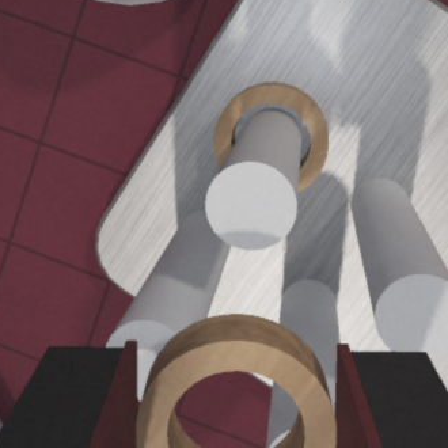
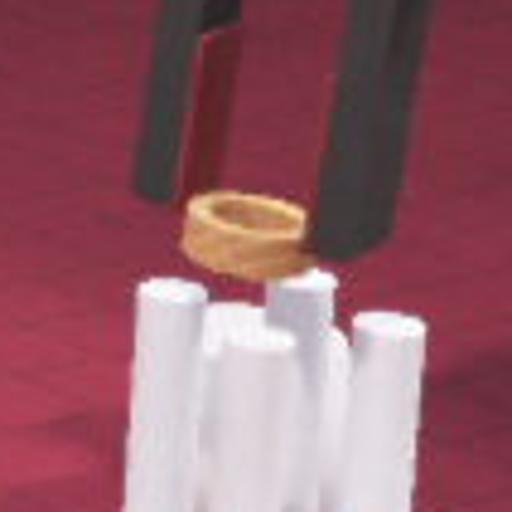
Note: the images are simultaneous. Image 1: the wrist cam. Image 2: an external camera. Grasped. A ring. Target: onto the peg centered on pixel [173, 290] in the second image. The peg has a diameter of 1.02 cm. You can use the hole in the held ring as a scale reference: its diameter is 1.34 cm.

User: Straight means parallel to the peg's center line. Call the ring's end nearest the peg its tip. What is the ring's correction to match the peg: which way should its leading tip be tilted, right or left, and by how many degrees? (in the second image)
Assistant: Right, 5 degrees
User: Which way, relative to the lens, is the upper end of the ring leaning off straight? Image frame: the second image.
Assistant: Toward the lens
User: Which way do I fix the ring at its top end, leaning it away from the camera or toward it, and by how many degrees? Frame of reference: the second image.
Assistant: Away from the camera, 2°
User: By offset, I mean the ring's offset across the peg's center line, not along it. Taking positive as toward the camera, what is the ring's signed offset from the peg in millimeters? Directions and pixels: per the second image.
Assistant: +4.5 mm
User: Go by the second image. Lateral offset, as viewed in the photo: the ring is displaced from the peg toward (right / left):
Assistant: Right
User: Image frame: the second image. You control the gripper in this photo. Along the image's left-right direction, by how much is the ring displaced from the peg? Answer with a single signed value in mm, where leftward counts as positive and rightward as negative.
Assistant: -10.5 mm
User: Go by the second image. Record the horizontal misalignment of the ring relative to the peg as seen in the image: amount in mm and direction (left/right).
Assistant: 10.5 mm right
